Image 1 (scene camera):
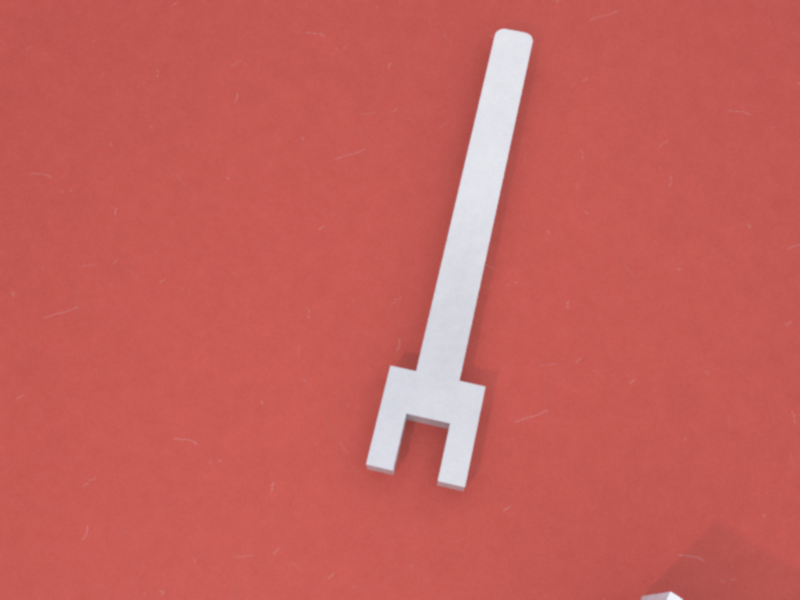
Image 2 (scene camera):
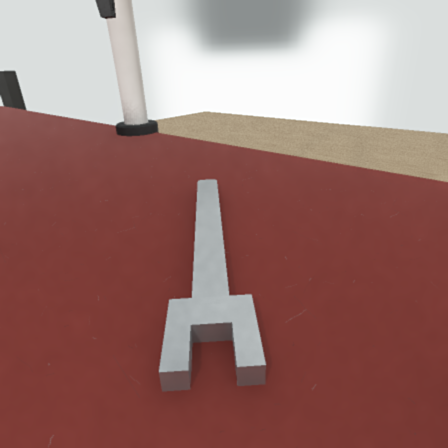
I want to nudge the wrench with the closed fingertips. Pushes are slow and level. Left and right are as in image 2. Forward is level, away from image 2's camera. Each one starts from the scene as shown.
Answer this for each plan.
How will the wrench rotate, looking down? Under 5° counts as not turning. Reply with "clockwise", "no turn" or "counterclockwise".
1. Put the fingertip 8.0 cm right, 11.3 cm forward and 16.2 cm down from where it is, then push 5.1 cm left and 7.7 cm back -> counterclockwise
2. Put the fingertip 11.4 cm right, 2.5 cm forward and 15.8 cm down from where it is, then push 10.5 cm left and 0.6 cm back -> counterclockwise
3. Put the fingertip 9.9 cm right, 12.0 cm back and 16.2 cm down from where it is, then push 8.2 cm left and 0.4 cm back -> clockwise
